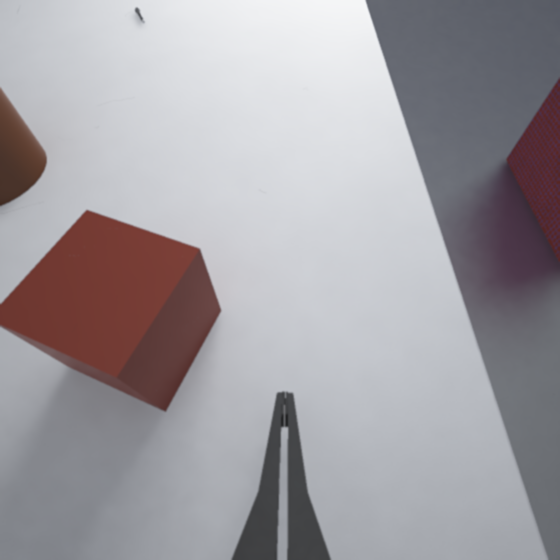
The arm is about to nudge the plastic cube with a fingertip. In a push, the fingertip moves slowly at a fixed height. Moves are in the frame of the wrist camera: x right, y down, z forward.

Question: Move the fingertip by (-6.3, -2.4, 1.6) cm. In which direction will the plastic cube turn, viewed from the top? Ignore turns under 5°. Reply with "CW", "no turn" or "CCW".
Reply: no turn

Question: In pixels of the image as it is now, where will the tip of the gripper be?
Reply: (149, 333)

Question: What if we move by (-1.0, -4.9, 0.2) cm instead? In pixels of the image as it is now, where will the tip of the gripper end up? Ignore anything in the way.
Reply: (262, 281)

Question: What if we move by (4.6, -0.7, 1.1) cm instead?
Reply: (387, 373)

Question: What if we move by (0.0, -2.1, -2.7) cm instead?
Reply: (286, 360)
